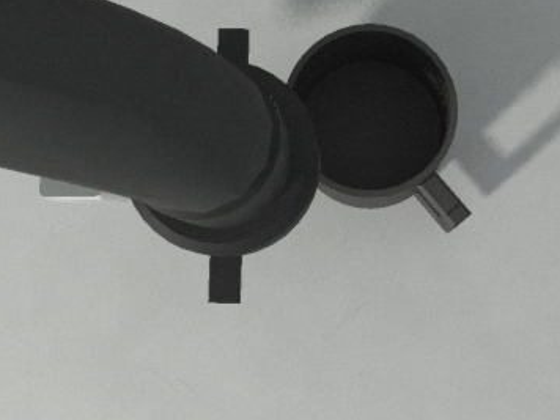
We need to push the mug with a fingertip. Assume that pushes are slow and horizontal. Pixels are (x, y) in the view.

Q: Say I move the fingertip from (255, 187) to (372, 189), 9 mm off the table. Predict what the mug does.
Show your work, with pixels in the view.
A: In the view, it goes mostly right.
The center of mass is at (377, 131). Projected to the push's height, it's at (376, 137).
The push's line passes below the center of mass.
Pushing right, below the center of mass, turns it counterclockwise.
Answer: It slides, and turns counterclockwise by about 25° (seen from above).
